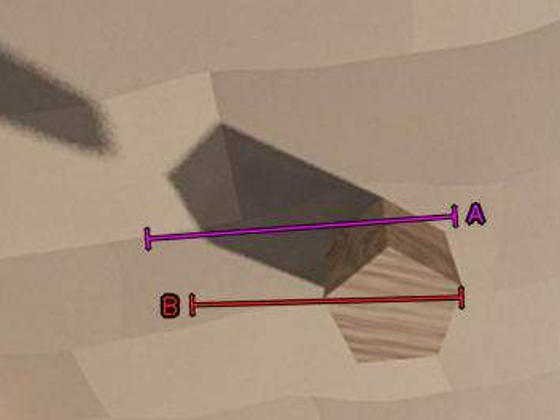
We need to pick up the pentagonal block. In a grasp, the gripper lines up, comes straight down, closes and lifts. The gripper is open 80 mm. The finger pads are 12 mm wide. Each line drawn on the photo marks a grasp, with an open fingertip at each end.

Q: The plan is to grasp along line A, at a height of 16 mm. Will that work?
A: No.
